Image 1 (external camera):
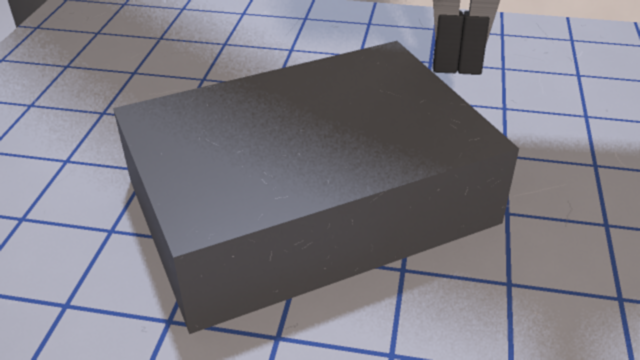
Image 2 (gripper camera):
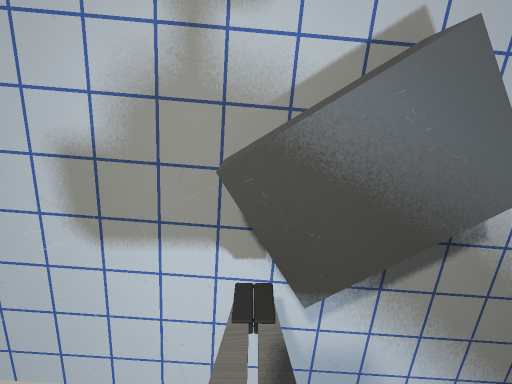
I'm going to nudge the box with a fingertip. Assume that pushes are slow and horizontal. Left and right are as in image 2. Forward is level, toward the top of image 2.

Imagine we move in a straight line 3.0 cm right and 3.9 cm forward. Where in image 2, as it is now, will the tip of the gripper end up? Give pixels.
(319, 215)

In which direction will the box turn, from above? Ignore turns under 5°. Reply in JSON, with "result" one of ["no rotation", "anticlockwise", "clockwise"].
{"result": "no rotation"}
